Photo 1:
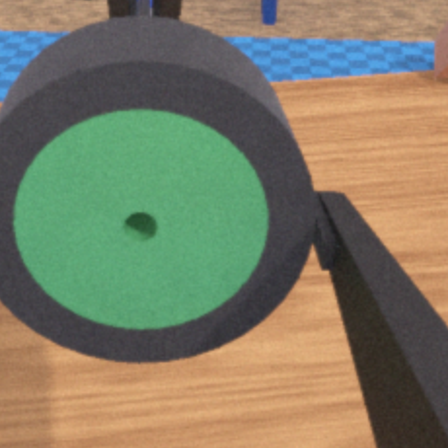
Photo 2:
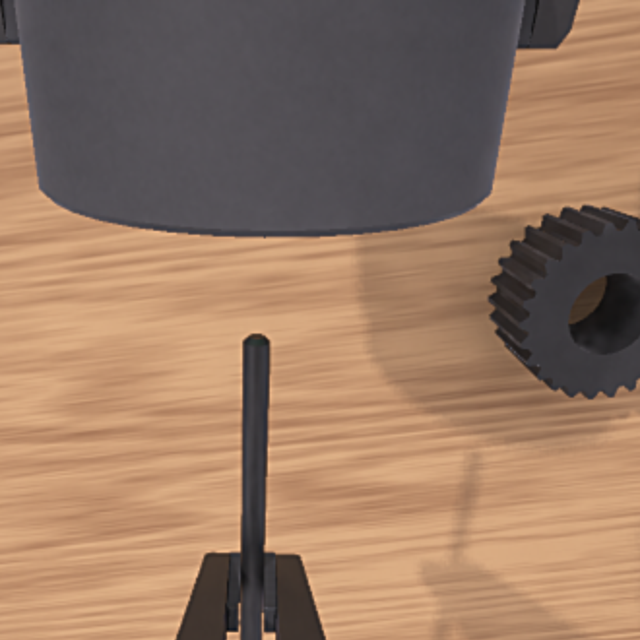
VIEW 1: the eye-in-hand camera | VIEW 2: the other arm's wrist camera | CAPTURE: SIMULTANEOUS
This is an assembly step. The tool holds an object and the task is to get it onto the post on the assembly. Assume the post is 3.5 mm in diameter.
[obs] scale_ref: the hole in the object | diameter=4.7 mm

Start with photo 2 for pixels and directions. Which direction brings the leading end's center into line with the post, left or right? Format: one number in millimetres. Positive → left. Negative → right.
0.4

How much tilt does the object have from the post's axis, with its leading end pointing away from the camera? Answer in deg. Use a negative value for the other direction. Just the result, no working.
3

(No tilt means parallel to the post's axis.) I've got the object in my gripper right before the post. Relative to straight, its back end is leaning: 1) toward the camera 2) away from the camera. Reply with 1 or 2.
1

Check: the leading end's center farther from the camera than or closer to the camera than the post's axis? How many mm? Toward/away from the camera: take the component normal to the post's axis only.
0.0 mm
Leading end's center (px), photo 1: (140, 158)
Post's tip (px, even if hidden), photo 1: (143, 112)
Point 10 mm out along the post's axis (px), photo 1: (143, 137)
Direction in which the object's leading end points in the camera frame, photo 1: [0.02, -0.43, 0.90]
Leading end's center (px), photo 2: (263, 183)
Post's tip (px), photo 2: (256, 336)
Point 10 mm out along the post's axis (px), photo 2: (258, 252)
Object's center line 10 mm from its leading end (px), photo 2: (265, 80)
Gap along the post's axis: 17.5 mm
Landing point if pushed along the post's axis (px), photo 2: (260, 336)
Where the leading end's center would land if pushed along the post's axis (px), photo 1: (141, 112)

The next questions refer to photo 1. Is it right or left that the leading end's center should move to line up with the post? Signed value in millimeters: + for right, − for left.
0.4

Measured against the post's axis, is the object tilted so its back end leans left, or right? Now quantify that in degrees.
0°

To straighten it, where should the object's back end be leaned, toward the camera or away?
It should be leaned away from the camera.

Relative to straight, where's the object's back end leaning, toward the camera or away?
It's leaning toward the camera.
